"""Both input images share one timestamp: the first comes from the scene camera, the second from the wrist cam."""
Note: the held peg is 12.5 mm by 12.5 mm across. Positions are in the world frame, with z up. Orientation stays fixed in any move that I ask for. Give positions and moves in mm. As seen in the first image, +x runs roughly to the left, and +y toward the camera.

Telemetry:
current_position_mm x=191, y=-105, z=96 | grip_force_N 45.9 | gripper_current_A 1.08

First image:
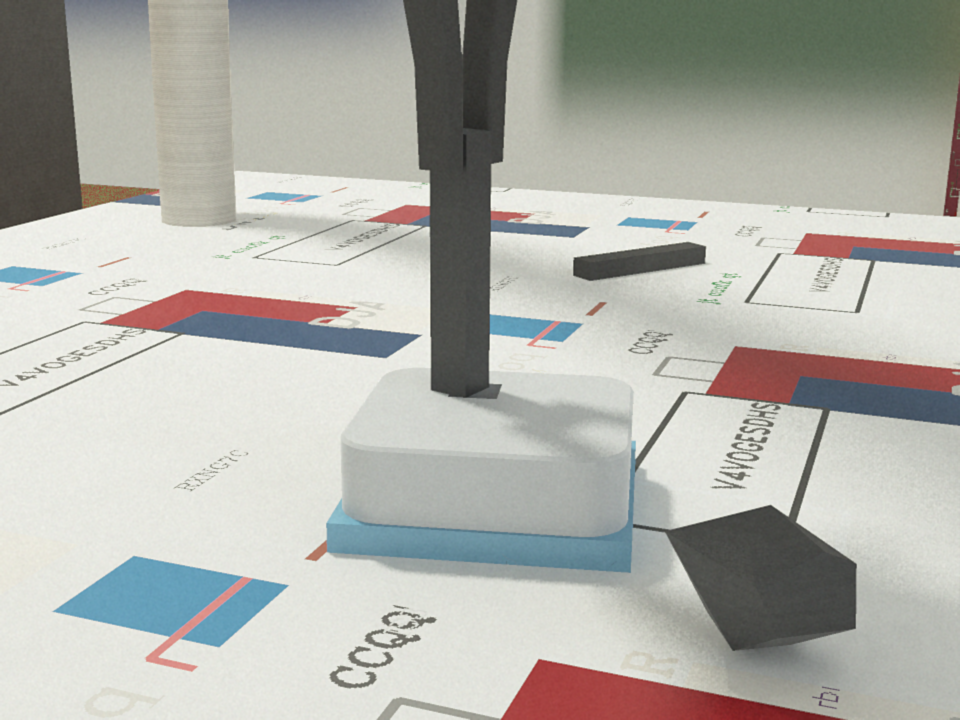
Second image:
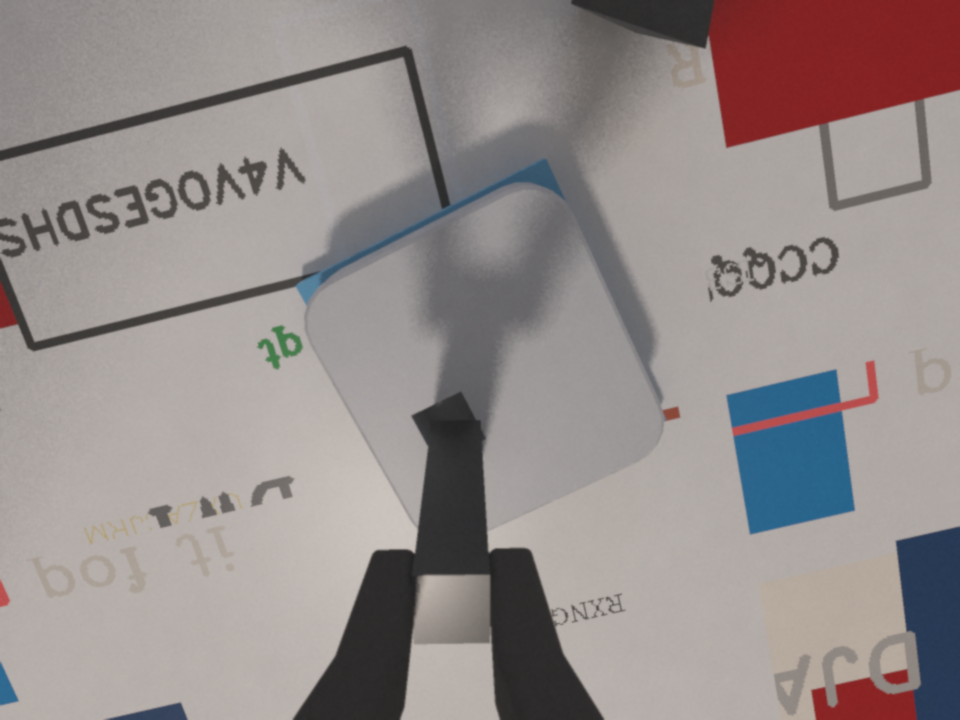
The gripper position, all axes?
x=191, y=-105, z=96
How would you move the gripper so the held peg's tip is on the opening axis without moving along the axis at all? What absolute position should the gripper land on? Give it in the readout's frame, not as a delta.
x=186, y=-104, z=96
